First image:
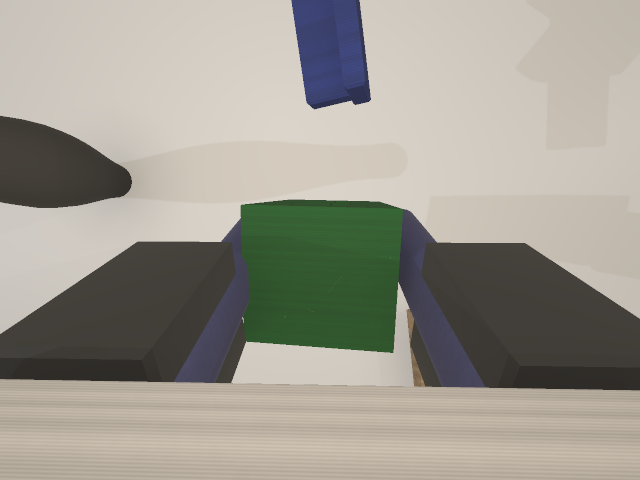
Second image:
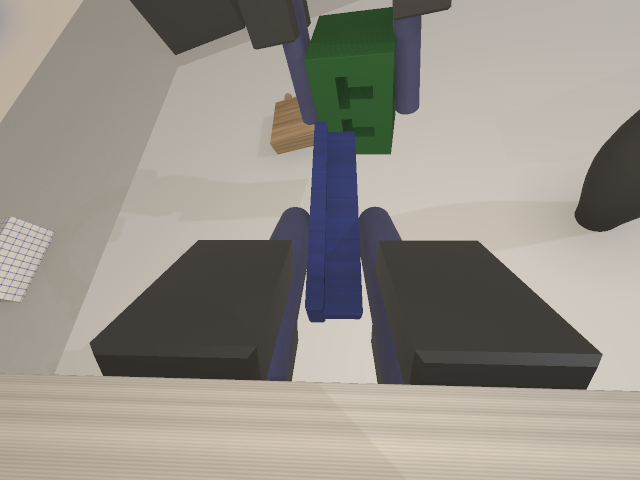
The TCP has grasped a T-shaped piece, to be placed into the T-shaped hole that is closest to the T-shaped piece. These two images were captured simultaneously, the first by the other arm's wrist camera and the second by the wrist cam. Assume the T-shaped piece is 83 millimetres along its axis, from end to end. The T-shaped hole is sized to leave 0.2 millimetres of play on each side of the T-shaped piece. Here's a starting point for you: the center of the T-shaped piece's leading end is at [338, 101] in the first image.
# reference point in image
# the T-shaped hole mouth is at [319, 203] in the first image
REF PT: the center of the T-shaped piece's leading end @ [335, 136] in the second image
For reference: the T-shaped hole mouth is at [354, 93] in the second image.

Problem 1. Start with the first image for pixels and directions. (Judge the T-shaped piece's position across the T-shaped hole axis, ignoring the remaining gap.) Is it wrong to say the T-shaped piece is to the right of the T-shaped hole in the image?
No

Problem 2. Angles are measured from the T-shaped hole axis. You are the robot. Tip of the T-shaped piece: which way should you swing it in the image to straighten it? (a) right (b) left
b

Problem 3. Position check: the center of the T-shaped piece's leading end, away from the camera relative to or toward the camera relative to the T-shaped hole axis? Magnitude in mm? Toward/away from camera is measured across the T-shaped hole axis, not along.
toward, 0.7 mm

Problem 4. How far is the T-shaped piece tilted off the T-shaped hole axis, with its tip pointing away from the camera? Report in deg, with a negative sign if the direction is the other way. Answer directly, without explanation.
0

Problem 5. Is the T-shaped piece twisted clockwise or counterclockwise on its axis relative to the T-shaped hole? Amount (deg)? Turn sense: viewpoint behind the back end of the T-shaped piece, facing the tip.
clockwise, 8 degrees
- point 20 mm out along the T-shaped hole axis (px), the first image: [320, 137]
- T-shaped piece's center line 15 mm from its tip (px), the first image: [331, 45]
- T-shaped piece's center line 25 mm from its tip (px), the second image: [334, 178]
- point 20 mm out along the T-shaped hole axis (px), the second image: [349, 121]
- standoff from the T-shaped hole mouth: 30.2 mm
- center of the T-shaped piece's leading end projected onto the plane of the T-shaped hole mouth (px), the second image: [345, 93]
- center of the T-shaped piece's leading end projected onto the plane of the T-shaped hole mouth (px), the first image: [335, 204]

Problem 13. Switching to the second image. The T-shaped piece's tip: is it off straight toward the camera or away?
Away, by 4°.

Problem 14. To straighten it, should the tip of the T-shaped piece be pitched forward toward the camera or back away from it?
The tip should be pitched forward toward the camera.
